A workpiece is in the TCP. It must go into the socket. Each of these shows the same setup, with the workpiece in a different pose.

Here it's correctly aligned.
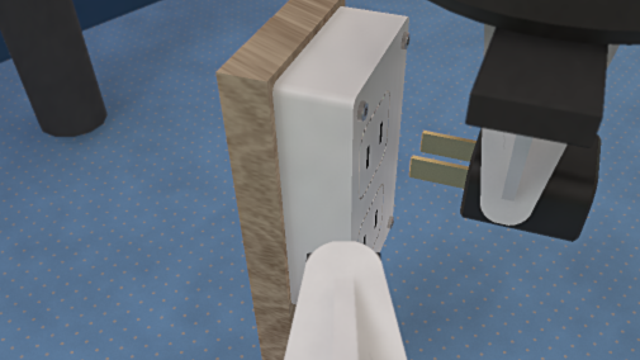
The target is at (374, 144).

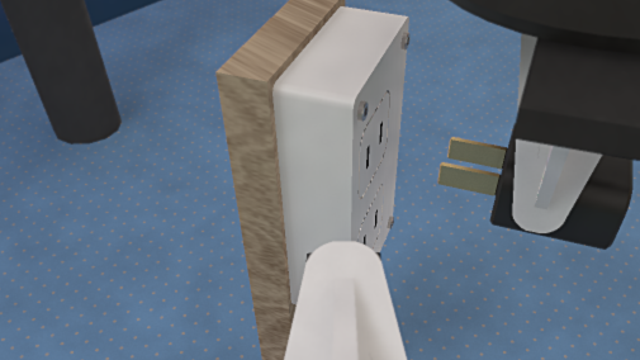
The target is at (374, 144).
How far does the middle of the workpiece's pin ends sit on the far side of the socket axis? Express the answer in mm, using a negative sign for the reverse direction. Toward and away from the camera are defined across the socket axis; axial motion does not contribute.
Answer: 0
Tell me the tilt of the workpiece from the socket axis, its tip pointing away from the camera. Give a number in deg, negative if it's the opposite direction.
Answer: -0.2
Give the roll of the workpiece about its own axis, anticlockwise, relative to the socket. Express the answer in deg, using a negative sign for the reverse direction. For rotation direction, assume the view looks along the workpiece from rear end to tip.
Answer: 0.0
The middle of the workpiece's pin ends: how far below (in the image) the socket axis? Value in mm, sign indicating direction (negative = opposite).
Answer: 0

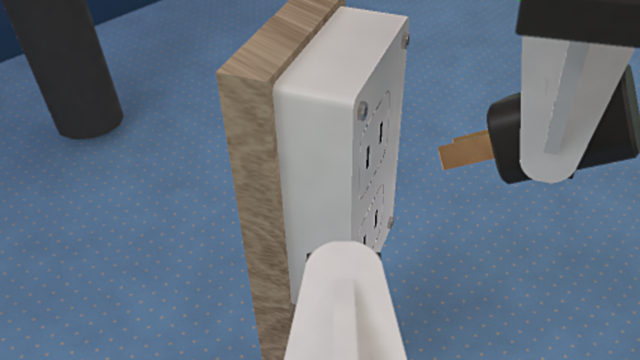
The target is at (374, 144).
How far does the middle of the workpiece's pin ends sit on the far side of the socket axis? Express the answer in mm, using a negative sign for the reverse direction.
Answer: -1
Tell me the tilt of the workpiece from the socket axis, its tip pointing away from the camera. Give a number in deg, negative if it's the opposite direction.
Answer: 15.9
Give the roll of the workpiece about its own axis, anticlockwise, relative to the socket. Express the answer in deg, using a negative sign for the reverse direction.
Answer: -22.3
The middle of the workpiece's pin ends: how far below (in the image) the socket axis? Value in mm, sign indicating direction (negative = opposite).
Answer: -2

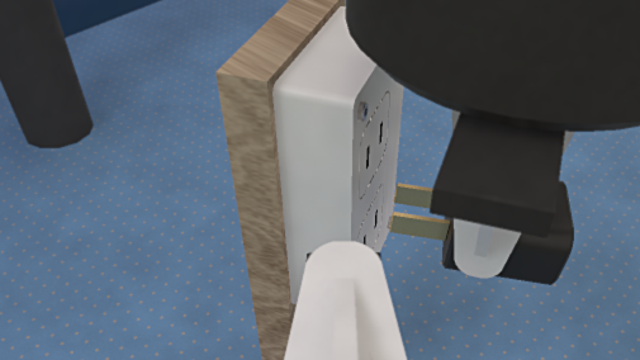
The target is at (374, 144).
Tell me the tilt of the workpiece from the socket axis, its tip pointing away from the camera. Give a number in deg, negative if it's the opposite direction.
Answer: -10.7
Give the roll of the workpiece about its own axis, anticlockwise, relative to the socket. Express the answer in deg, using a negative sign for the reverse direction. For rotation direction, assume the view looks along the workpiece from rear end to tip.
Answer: 0.0
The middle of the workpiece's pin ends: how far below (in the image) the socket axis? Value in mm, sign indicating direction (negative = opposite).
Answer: 16

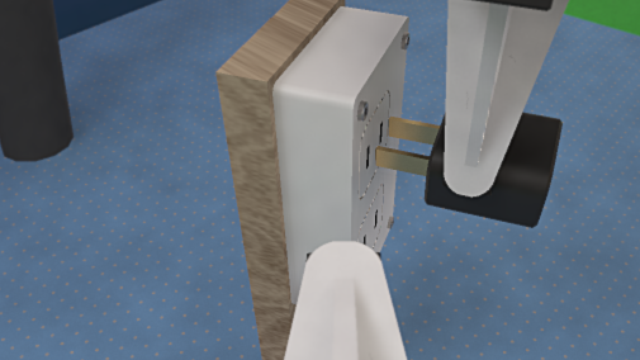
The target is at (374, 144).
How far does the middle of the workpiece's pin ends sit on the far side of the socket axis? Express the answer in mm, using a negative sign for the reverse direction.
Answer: 2
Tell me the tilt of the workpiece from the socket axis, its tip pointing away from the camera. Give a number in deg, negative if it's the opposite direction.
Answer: 0.0
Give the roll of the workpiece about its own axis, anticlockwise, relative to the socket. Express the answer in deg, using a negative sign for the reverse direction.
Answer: 9.0
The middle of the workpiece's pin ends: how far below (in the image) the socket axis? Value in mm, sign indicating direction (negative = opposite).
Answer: -2

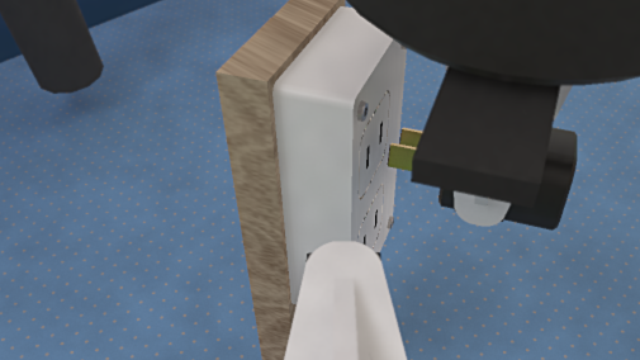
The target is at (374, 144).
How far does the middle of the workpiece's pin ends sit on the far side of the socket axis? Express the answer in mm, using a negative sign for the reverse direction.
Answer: -1
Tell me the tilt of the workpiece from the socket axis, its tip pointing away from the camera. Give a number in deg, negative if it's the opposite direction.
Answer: 0.1
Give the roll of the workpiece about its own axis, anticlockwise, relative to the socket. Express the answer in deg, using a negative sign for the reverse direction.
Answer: -12.4
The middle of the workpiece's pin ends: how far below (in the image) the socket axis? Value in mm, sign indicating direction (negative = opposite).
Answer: -1

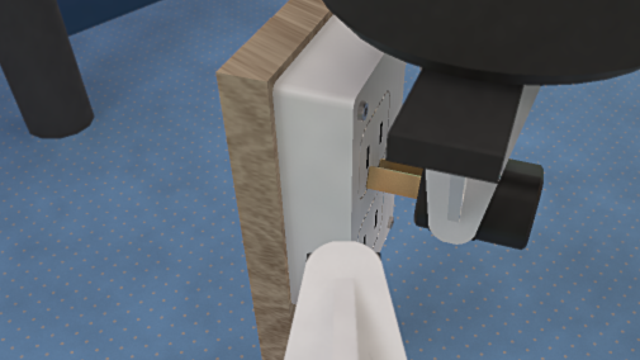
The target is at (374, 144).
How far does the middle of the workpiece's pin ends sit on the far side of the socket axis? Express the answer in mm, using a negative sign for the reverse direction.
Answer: 5
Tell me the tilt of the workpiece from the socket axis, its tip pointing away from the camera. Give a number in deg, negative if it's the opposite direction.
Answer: 0.0
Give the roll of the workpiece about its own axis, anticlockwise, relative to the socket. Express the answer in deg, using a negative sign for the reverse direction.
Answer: -24.1
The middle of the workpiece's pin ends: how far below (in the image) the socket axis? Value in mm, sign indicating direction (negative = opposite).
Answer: 8
